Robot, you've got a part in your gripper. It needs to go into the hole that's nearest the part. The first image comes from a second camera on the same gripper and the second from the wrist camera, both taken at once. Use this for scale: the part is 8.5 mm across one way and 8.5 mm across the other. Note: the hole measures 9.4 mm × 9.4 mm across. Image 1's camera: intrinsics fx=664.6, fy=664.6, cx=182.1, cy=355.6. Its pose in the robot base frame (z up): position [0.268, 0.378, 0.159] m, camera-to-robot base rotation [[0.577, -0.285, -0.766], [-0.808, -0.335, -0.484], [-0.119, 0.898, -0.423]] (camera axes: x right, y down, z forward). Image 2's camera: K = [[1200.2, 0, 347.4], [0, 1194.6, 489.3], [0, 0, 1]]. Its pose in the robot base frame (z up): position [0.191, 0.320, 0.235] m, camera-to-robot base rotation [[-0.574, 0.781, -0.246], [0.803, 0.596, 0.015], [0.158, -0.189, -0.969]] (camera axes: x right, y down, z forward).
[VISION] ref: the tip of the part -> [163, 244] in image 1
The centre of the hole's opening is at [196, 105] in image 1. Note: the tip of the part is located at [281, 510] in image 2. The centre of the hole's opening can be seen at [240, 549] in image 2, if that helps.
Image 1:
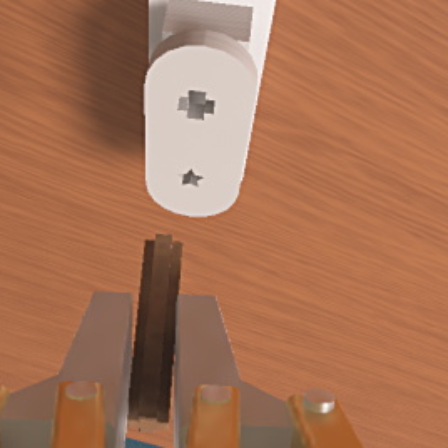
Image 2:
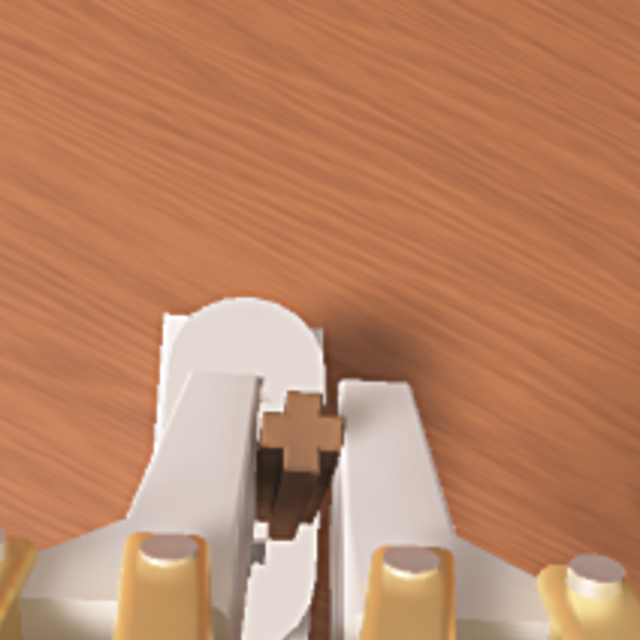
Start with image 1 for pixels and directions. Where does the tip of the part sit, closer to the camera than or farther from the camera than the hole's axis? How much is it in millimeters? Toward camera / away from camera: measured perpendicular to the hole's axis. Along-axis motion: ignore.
closer, 0.4 mm
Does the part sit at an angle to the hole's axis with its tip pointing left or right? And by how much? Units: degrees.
left, 3°
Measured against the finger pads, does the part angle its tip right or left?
right
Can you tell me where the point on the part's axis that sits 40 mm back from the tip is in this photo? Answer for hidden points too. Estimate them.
[148, 411]
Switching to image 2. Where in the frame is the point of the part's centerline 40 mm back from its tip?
[301, 438]
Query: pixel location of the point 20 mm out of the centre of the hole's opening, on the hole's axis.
[249, 531]
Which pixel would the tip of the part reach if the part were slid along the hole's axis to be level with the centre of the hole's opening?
[255, 553]
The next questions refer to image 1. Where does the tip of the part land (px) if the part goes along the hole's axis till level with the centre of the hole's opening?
[186, 102]
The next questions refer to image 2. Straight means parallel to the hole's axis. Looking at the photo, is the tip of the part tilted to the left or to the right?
To the right.
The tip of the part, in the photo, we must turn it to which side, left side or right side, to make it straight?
left
